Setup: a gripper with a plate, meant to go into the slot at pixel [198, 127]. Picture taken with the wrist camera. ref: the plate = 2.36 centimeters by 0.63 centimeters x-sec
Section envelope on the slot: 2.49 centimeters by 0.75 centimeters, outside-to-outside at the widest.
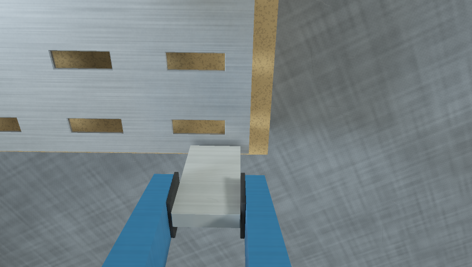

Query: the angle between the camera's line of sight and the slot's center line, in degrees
27°

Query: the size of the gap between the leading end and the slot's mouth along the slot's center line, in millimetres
3.5 mm

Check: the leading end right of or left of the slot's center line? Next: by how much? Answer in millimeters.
right, 9.8 mm

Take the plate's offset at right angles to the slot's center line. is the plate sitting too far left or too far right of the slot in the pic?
too far right

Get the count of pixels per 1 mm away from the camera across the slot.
1.9

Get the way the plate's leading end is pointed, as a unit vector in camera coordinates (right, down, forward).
[0.01, -0.46, 0.89]

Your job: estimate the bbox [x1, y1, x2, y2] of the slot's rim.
[171, 120, 224, 135]

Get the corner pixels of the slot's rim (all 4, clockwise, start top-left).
(171, 120), (224, 120), (224, 135), (172, 134)

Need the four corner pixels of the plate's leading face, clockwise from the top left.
(190, 145), (240, 146), (240, 157), (191, 156)

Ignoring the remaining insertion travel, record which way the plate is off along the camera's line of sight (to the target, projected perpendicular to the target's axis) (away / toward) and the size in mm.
Away, 9.2 mm

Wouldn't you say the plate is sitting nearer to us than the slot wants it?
No

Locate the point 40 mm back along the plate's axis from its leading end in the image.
(207, 207)

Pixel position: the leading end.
(215, 151)

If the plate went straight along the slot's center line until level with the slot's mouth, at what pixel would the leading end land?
(215, 147)
